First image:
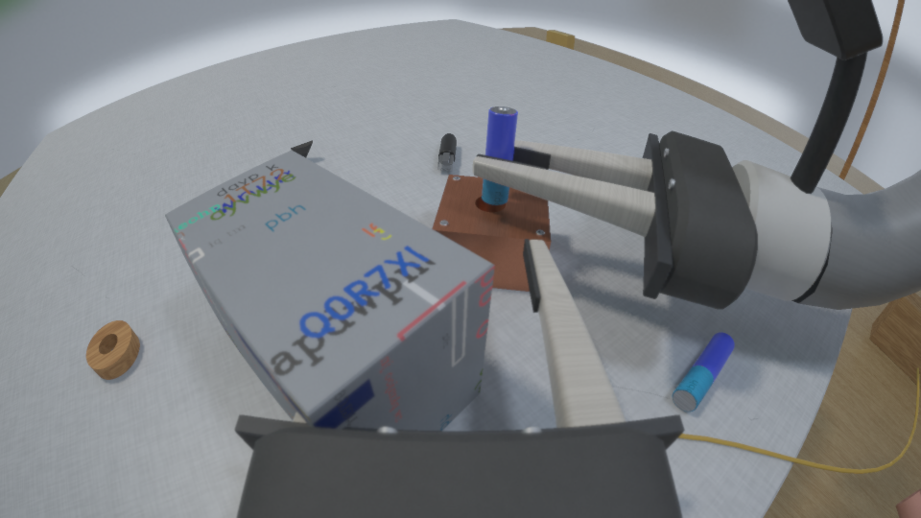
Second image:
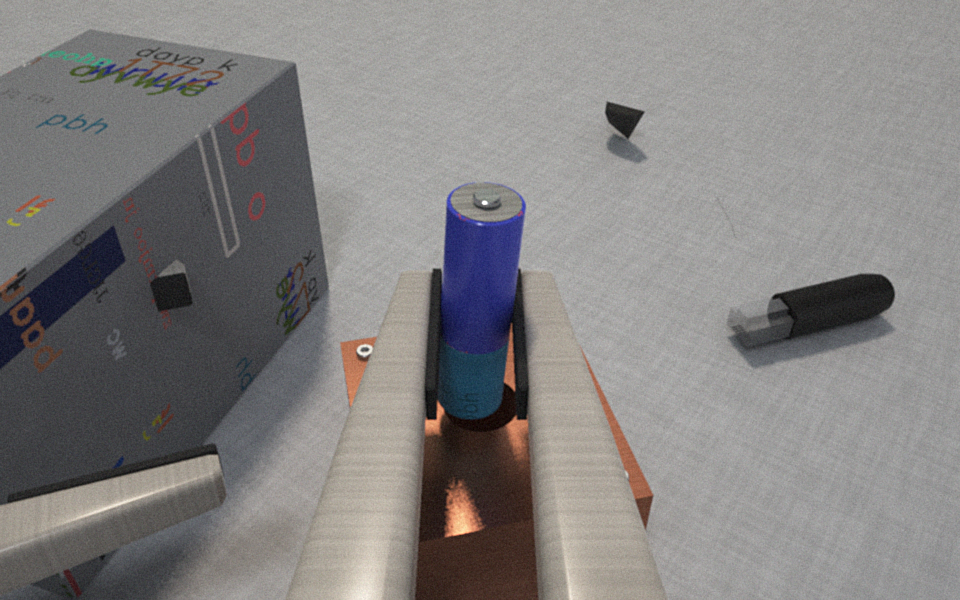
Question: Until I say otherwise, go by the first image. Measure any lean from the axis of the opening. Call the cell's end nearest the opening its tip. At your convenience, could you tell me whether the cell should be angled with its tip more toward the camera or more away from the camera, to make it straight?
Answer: Away
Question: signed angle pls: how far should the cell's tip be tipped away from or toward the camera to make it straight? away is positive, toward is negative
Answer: +4°
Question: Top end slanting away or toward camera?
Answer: away
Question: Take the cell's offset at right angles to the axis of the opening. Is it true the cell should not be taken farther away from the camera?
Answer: No
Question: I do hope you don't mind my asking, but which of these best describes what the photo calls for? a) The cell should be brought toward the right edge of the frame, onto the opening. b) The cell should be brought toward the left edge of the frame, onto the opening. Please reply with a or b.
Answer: b
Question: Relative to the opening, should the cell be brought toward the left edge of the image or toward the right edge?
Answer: It should be brought toward the left edge.
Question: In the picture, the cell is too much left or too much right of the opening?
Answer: Too much right
